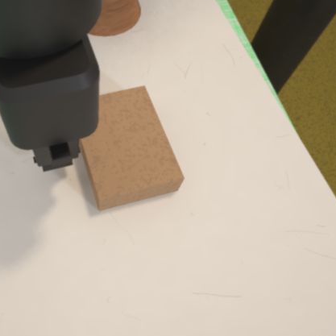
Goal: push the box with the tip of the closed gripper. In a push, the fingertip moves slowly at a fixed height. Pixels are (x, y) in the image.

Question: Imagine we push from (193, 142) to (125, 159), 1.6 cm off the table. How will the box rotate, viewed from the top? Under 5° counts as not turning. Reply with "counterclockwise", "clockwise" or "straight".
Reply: clockwise
